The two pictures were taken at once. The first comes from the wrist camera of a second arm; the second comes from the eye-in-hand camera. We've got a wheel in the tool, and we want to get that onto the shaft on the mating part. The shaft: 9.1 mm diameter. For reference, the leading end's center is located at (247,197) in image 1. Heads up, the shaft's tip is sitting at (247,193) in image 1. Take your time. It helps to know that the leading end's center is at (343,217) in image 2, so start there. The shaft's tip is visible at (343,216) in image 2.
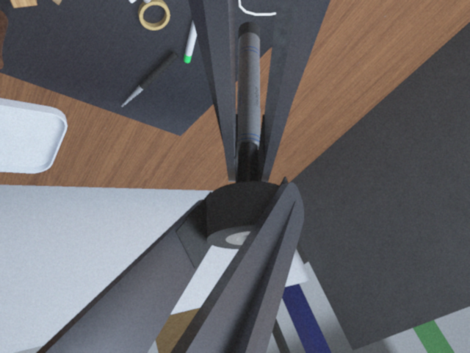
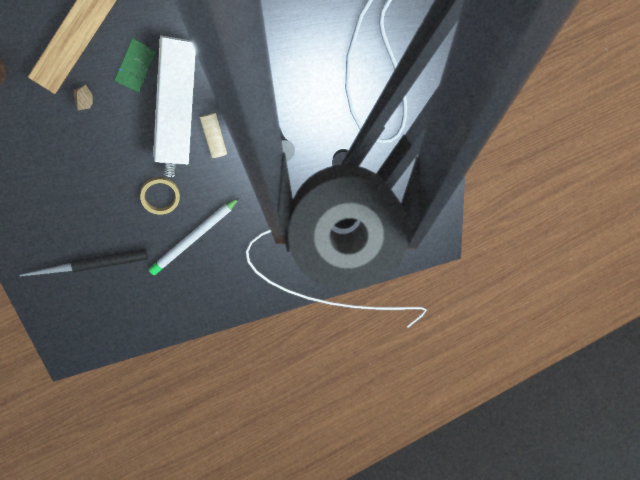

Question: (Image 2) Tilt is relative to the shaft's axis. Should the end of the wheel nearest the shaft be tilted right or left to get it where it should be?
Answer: right
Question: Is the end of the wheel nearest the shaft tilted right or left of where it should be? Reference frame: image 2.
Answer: left
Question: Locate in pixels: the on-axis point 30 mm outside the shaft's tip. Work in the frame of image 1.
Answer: (247,265)
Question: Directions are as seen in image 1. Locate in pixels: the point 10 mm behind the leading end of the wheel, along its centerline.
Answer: (249,220)
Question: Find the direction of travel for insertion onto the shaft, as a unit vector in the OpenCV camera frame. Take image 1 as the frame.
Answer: [0.03, -0.91, 0.41]
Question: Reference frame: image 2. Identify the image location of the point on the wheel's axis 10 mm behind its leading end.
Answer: (346,227)
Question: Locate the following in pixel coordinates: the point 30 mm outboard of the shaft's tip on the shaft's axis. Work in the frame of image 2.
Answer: (343,250)
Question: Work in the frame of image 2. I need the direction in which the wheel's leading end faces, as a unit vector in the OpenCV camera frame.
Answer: [-0.02, -0.35, 0.94]
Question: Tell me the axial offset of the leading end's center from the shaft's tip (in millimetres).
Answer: 2
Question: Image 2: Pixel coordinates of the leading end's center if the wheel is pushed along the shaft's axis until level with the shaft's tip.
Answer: (343,215)
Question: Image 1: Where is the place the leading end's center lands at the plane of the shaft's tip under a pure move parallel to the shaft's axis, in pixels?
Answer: (247,193)
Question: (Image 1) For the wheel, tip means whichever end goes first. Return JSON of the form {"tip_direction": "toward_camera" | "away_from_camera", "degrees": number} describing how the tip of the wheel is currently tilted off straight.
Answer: {"tip_direction": "away_from_camera", "degrees": 2}
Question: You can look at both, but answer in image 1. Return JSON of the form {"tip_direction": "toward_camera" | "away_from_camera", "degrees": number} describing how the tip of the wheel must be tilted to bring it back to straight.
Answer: {"tip_direction": "toward_camera", "degrees": 2}
